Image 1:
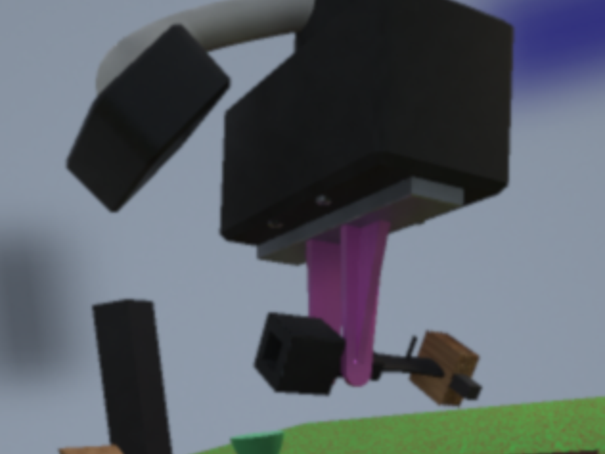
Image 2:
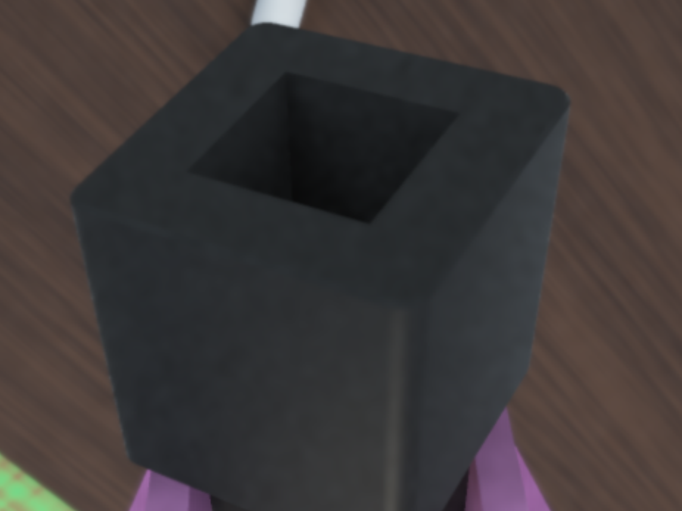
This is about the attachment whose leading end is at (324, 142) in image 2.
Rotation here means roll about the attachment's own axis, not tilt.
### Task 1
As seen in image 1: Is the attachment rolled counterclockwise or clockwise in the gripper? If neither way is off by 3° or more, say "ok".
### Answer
clockwise

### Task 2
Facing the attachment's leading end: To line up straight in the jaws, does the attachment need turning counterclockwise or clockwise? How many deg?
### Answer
29° counterclockwise

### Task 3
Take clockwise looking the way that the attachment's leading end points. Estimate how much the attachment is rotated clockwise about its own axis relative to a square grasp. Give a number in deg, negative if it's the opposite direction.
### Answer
-29

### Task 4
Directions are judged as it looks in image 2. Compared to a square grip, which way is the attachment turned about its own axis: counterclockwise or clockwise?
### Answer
clockwise
